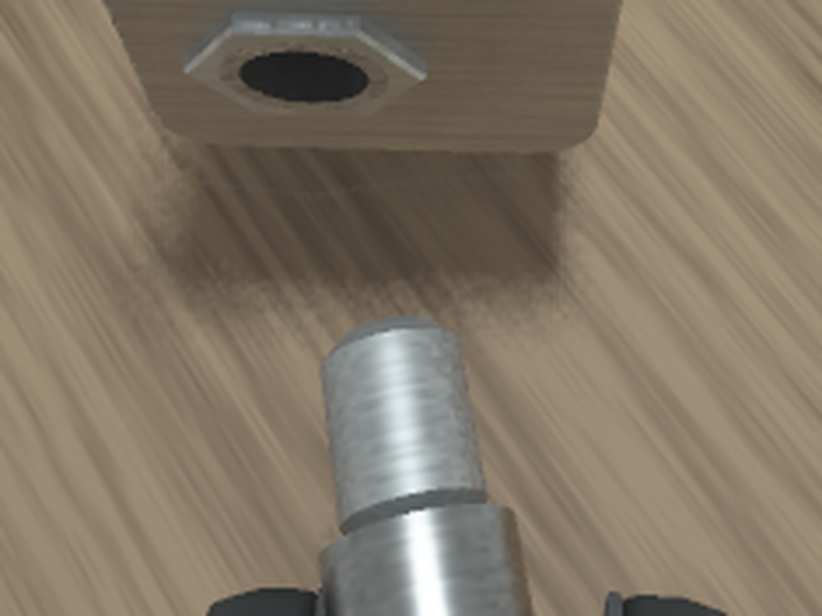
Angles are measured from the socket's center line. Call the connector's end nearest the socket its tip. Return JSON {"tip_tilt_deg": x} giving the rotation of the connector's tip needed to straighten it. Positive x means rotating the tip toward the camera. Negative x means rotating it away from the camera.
{"tip_tilt_deg": 6}
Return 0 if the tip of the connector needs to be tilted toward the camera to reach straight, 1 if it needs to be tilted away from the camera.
0
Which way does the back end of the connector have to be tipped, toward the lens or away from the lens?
Away from the lens
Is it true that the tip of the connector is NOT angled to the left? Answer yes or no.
no
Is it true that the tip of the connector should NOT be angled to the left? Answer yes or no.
yes
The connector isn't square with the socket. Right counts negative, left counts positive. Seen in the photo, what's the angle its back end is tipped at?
-12°
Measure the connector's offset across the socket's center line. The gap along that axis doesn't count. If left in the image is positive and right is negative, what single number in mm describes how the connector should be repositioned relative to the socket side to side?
+8.2 mm
